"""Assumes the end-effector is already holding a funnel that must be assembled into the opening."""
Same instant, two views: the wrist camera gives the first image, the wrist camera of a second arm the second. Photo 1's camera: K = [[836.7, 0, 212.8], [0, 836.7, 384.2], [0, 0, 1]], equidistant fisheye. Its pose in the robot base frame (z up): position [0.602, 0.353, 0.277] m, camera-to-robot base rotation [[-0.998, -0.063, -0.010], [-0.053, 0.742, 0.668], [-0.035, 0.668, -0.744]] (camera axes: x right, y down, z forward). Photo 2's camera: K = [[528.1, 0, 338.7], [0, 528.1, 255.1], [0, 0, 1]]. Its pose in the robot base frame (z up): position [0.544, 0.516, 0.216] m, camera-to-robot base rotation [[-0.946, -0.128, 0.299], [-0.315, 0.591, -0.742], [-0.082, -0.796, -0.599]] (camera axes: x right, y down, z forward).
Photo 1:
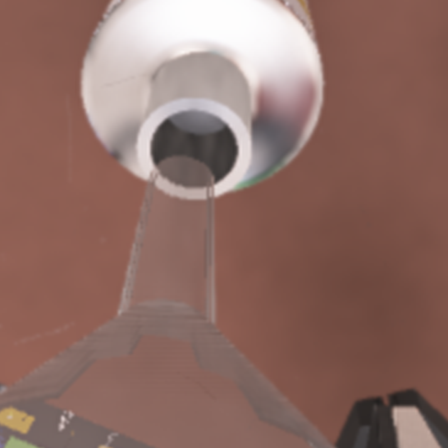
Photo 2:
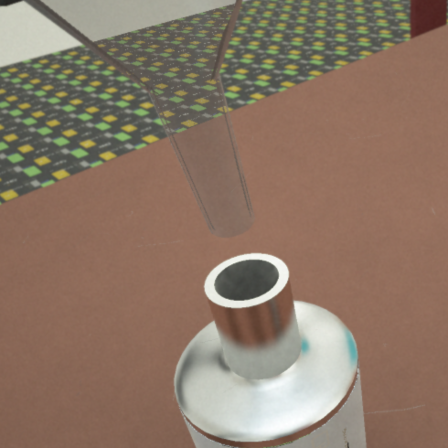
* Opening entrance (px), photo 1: (194, 150)
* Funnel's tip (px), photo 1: (181, 183)
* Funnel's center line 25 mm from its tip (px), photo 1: (170, 278)
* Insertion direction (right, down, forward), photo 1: [0.03, -0.67, 0.74]
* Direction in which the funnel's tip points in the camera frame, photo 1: [0.04, -0.76, 0.65]
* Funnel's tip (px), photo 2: (231, 221)
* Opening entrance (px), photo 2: (246, 278)
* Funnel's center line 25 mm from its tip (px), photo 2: (201, 133)
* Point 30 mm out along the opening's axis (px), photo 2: (222, 177)
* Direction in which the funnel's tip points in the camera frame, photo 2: [0.12, 0.71, 0.69]
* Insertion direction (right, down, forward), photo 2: [0.08, 0.80, 0.60]
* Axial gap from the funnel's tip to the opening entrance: 16.7 mm
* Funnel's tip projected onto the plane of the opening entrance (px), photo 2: (244, 274)
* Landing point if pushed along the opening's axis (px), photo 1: (187, 142)

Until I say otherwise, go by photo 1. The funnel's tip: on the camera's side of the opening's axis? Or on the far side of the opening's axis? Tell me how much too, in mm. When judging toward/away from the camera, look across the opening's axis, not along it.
Camera's side, 1.4 mm

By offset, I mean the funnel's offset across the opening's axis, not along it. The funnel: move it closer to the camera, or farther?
Farther

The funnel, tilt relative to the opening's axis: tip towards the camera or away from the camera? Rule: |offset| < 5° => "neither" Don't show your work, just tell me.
Towards

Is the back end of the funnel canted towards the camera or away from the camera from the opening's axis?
Away

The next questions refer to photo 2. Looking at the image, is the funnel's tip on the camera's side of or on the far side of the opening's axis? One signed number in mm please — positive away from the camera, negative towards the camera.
+2.1

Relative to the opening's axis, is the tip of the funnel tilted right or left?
Right
